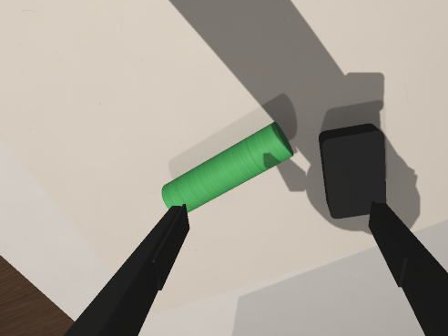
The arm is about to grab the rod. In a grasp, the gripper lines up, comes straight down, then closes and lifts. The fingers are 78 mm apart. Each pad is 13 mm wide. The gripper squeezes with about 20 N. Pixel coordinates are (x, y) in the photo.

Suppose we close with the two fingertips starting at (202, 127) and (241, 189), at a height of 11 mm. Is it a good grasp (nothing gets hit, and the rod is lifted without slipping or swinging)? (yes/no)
yes
